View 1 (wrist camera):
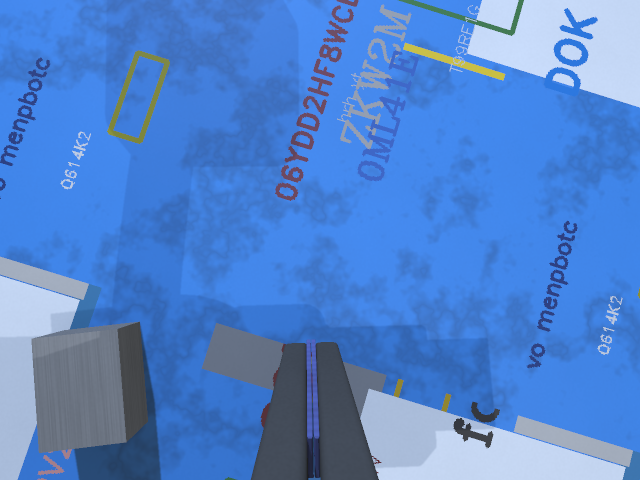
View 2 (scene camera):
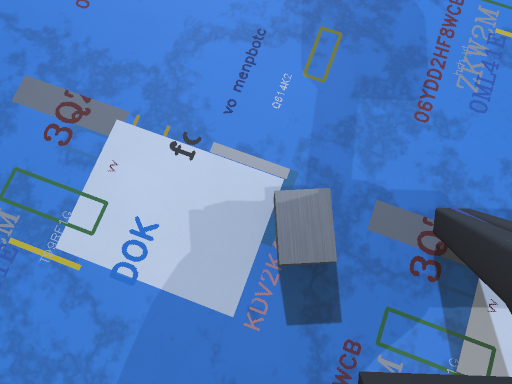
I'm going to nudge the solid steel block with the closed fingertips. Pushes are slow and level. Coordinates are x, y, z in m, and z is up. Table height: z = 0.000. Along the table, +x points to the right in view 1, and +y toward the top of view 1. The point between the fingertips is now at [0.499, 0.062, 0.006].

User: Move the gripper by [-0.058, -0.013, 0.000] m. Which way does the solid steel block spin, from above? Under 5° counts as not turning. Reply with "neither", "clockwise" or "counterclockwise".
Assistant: clockwise
